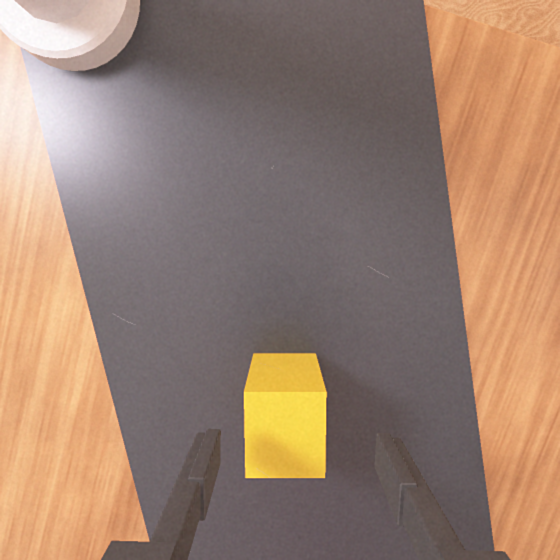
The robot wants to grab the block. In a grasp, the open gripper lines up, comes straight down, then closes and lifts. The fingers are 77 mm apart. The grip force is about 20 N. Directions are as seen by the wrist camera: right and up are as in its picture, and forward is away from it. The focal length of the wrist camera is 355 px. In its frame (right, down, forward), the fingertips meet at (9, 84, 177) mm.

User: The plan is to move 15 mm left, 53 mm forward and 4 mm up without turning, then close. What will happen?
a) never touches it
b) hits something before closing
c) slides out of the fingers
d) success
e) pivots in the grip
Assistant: d
